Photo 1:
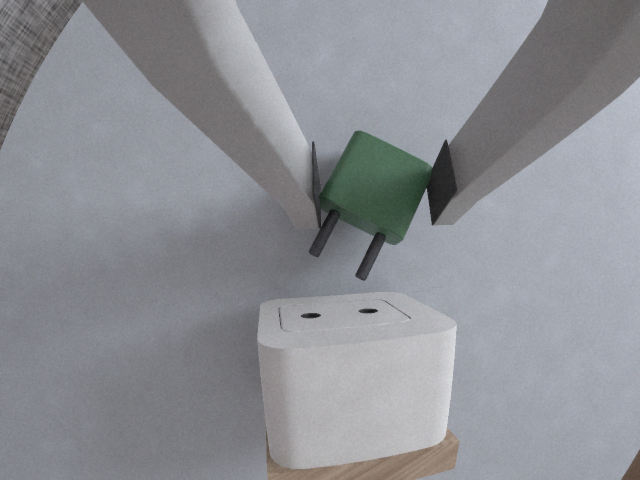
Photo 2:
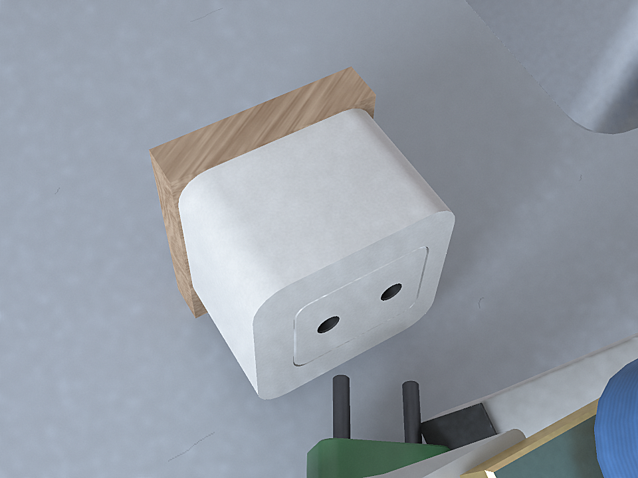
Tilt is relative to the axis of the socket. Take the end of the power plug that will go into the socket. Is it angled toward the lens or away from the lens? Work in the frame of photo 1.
Toward the lens
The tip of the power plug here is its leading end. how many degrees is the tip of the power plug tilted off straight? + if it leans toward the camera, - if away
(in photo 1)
+14°
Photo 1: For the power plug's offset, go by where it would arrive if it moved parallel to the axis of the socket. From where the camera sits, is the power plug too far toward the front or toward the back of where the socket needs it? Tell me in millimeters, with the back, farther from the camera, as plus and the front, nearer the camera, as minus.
+15.8 mm
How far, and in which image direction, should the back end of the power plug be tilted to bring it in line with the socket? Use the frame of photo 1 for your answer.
29° to the left
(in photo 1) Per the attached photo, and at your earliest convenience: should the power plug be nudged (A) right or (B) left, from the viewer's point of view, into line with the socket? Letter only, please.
A
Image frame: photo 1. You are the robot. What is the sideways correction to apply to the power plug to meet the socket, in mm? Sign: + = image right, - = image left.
+0.8 mm
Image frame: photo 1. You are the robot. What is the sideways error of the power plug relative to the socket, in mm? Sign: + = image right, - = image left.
-0.8 mm
